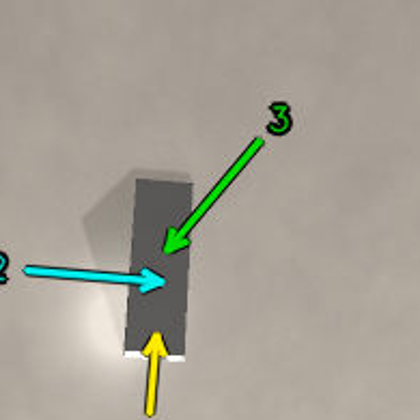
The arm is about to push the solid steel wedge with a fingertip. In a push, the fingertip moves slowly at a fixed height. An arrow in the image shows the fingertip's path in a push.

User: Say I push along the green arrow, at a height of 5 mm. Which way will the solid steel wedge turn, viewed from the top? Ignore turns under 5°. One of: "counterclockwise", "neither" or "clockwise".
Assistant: counterclockwise
